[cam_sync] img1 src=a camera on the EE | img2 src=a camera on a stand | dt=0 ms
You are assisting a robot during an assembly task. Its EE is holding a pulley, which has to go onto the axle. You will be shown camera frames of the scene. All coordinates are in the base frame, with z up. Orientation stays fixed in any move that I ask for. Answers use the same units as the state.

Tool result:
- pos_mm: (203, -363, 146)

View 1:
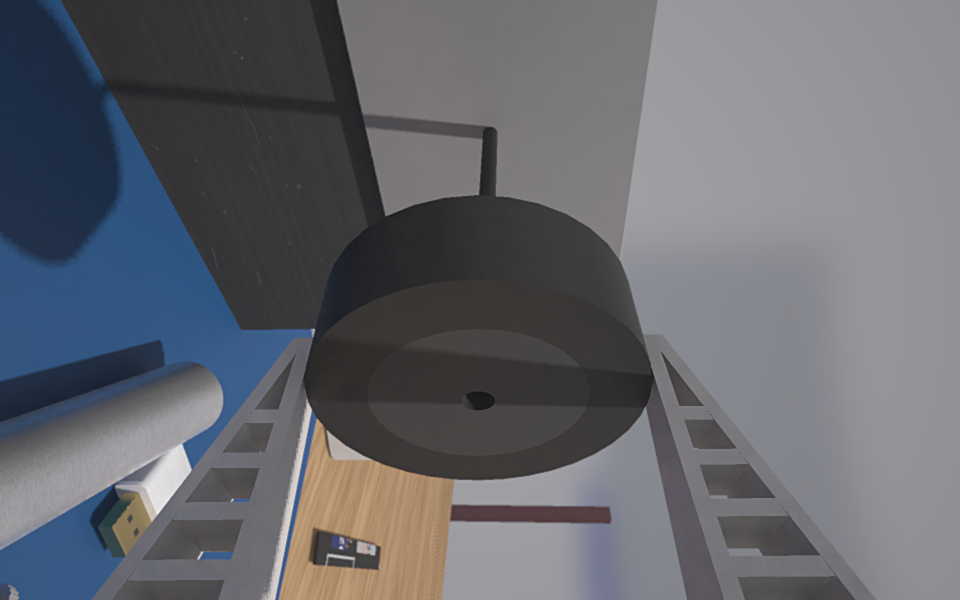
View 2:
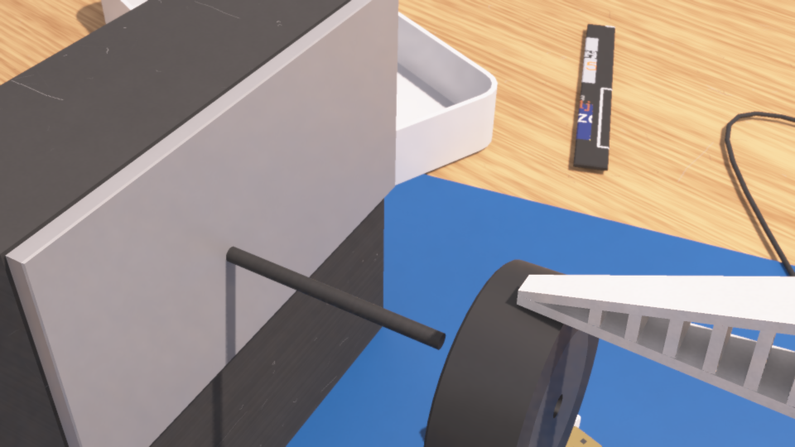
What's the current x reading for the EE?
203
